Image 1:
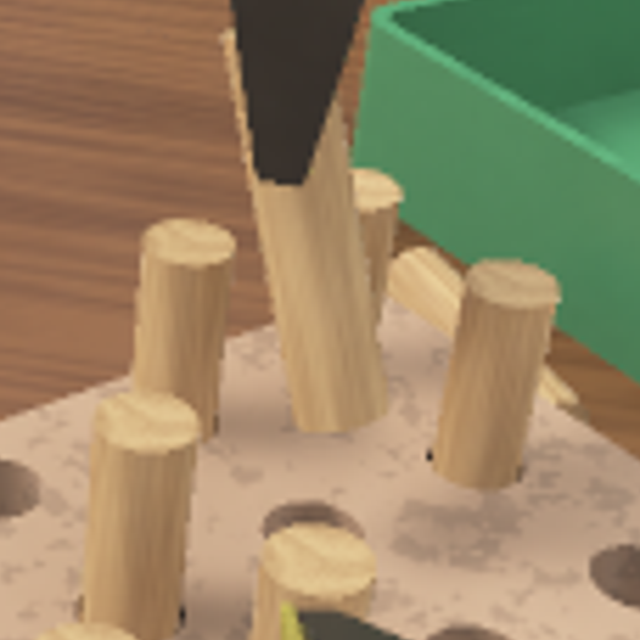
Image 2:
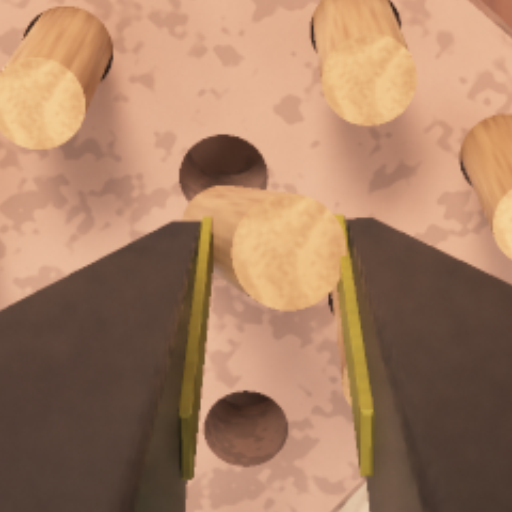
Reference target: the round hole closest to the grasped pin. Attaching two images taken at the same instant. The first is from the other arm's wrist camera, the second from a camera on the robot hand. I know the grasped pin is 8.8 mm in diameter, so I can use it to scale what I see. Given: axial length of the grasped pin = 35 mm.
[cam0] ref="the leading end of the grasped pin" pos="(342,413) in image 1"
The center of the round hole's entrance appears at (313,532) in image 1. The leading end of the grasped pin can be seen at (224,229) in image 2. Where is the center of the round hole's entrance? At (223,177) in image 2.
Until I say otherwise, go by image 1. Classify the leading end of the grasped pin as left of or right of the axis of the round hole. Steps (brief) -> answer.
Tip at (342,413), round hole at (313,532)
Gap along the axis ≈ 13.5 mm
Pushed straight in, it lands at (323,531)
Its miss has a component of 10.2 px right
Scale that way ≈ 10.72 px/mm
Offset = 10.2 / 10.72 = 1.0 mm
=> right

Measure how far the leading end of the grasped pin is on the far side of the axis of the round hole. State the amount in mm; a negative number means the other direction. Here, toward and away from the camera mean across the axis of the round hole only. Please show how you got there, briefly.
Image 1: tip at (342,413), round hole at (313,532)
Image 2: tip at (224,229), round hole at (223,177)
Let g be the gap along the axis, d the offset away from image 1's camera, and s the offset to the right in image 1
s ≈ 0.9 mm
In image 1 it looks 11.0 mm out along the axis: 0.8 g + 0.6 d = 11.0
In image 2 it looks 0.5 mm across the axis (right is positive): 0.99 d + 0.14 s = 0.5
Solving: g = 13.5 mm, d = 0.4 mm
=> 0.4

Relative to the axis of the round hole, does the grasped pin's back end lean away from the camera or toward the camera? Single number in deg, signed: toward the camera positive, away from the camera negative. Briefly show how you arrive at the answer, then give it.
If it were straight, the grasped pin would be seen about 56° from end-on
It's seen about 68° from end-on
Its back end leans 68 - 56 = 12° away from the camera, so its tip points toward the camera
=> -12
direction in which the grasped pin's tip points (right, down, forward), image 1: [0.20, 0.91, 0.37]
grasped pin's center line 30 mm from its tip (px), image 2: (277,247)
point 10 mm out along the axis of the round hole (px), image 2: (220,208)
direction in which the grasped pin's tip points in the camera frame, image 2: [-0.19, 0.04, 0.98]
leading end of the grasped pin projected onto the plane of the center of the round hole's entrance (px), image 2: (227,185)
